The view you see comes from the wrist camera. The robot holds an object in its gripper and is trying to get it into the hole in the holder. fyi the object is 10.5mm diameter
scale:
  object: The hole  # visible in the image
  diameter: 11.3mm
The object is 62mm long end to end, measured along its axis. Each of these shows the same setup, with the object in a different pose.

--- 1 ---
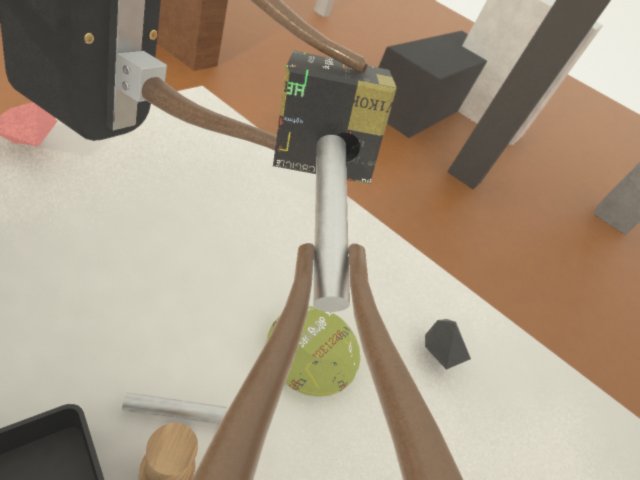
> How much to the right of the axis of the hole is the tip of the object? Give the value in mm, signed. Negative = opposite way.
-5.1
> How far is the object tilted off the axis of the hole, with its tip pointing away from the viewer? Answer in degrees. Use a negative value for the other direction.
-24
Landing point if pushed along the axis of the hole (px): x=331, y=142
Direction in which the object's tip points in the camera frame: [0.01, -0.84, 0.54]

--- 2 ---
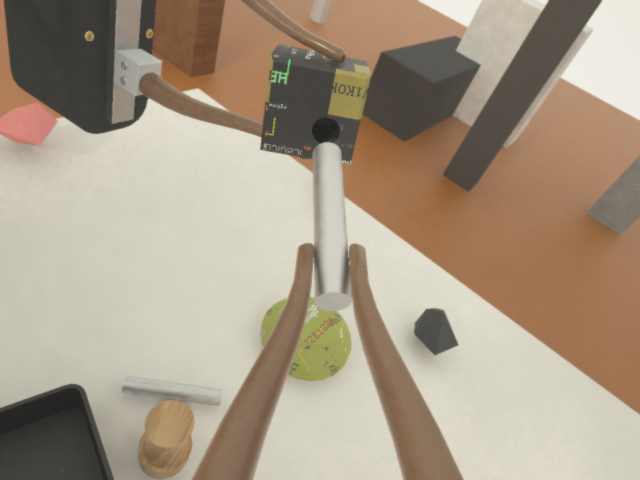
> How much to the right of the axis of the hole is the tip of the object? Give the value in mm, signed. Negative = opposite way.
0.8
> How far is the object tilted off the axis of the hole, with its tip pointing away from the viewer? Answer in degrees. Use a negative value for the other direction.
-20
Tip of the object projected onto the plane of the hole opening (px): x=327, y=136
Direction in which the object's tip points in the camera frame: [-0.02, -0.79, 0.61]

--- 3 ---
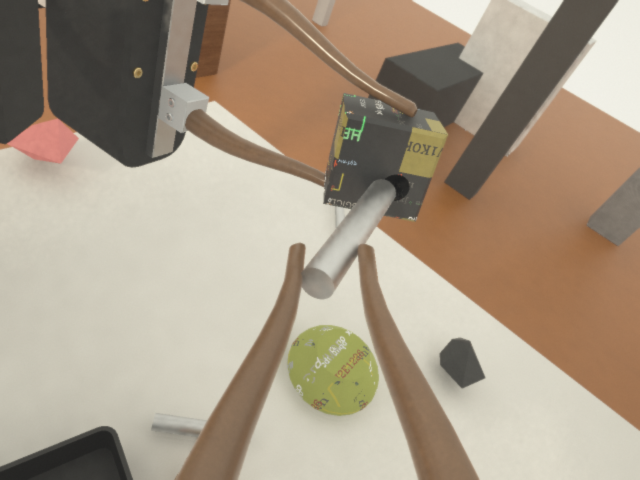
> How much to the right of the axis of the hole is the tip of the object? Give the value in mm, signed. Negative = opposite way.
-5.0
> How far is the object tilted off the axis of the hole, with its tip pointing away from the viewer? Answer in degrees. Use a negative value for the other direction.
7
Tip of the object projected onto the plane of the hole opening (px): x=381, y=189
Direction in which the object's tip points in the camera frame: [0.40, -0.49, 0.78]

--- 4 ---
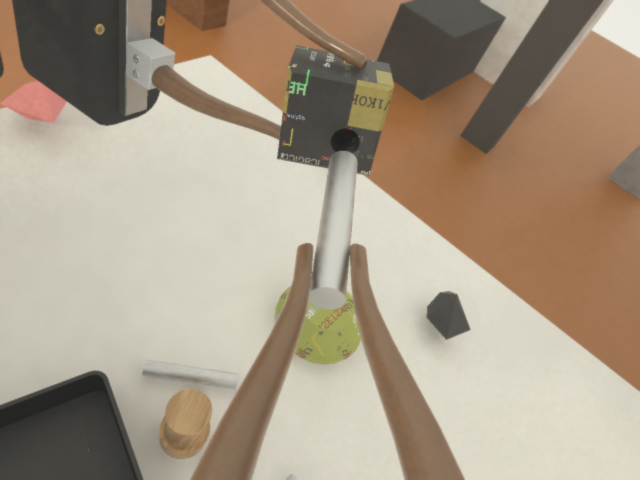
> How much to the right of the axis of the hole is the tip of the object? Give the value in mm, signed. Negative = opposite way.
-0.4
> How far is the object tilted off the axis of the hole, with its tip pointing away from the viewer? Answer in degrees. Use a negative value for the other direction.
-9
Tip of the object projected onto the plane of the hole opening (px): x=343, y=149
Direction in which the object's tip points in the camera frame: [0.11, -0.73, 0.68]

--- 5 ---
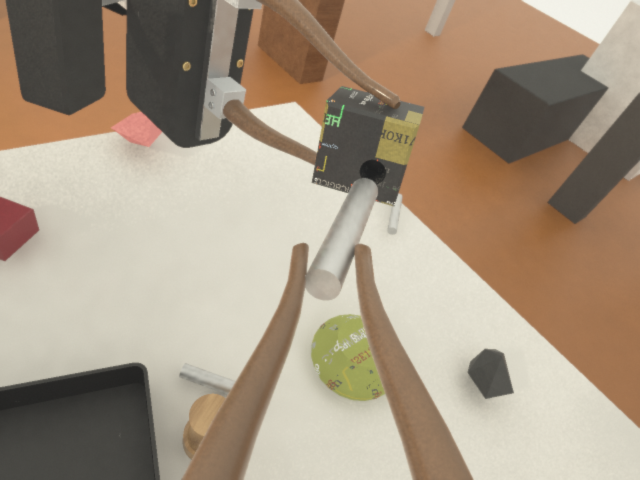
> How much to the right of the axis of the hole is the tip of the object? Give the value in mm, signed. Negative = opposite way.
0.0
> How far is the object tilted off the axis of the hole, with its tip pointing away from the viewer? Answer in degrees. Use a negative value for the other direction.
0
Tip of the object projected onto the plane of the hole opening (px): x=372, y=172
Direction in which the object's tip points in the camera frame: [0.27, -0.51, 0.82]

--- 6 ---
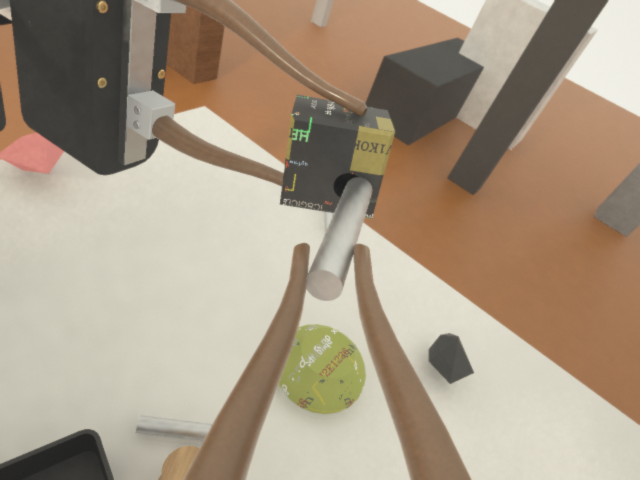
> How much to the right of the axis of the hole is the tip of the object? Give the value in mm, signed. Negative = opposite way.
4.2
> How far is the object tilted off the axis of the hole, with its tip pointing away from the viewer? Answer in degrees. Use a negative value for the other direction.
2
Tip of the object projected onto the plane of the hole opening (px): x=358, y=187
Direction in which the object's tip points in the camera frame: [0.23, -0.51, 0.83]

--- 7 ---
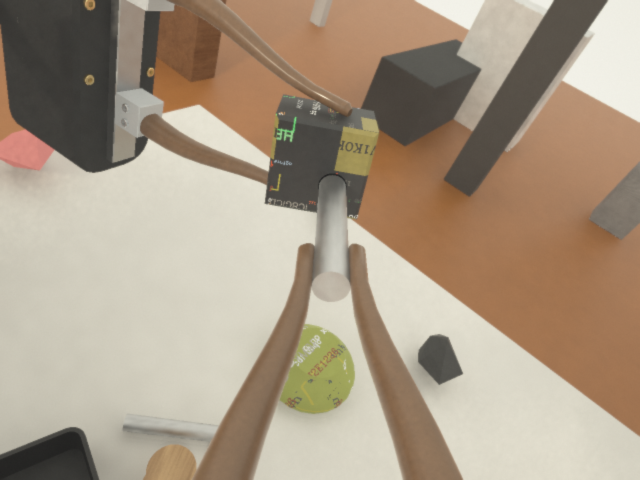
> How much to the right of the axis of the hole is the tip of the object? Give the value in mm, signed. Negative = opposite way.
0.0
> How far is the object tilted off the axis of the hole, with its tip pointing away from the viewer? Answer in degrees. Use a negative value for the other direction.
0
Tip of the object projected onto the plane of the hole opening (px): x=332, y=186
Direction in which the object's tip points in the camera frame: [0.03, -0.53, 0.84]

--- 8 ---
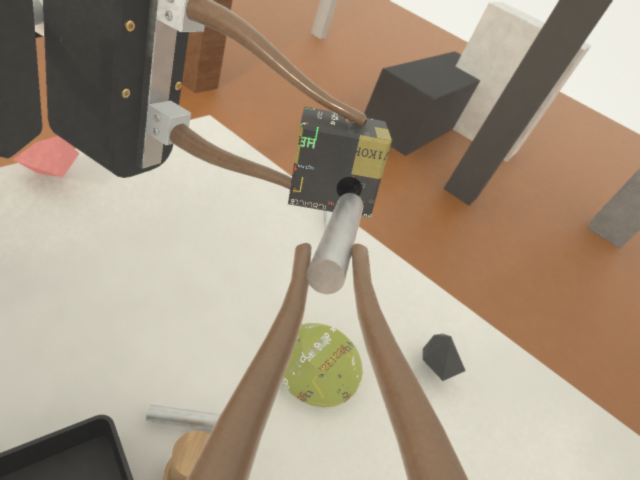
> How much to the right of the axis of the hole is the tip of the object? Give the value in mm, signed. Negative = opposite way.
-0.1
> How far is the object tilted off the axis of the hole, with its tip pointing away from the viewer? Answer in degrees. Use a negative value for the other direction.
9
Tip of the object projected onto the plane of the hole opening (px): x=348, y=184
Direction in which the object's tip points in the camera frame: [0.17, -0.38, 0.91]
